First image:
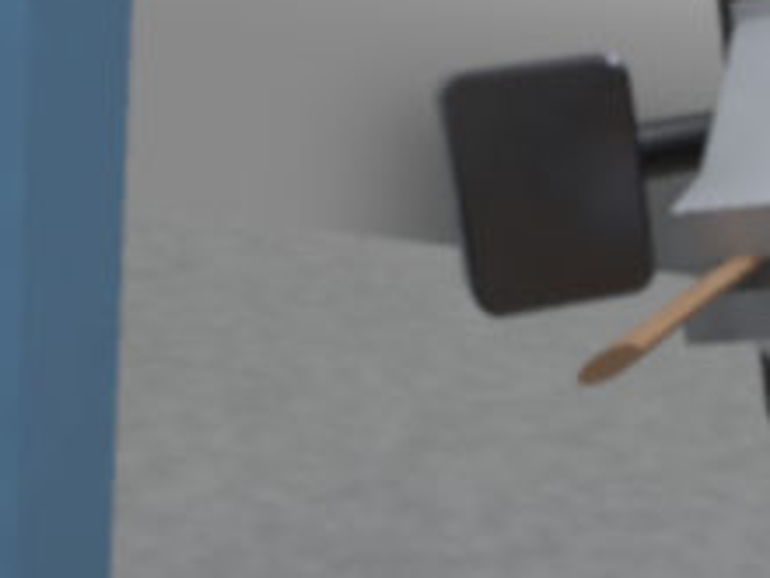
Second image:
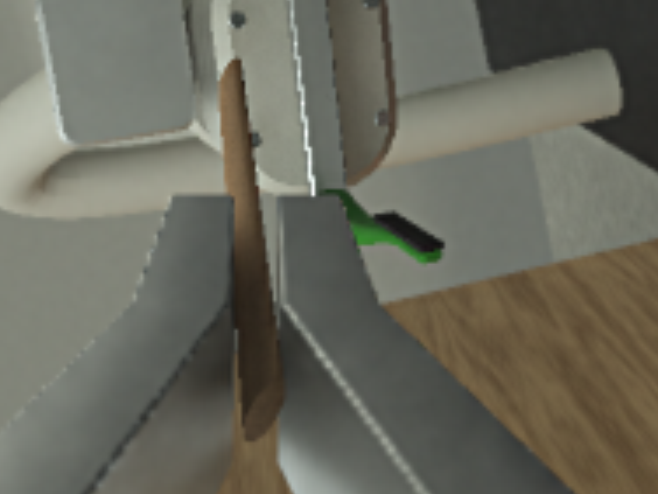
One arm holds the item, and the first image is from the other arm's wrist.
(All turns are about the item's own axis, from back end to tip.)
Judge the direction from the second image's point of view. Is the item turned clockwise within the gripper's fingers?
yes

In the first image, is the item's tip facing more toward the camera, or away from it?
toward

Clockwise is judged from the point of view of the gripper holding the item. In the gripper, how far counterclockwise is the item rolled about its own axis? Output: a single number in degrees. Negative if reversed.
-24
